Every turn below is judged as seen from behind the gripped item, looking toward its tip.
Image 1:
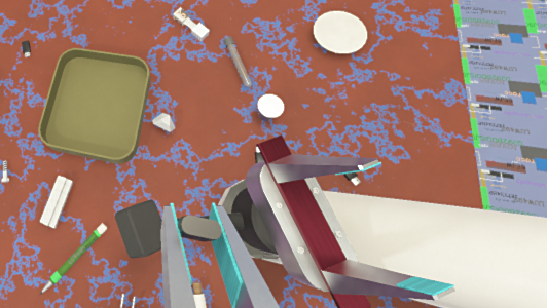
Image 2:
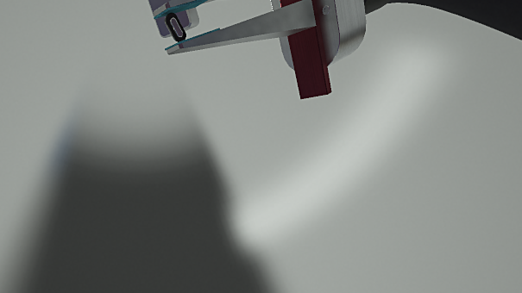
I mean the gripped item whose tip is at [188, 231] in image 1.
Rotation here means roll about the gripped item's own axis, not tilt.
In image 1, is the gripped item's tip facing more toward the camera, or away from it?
away
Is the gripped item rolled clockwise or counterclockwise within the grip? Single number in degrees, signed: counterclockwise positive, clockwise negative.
-11.8
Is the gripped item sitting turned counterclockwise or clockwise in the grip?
clockwise
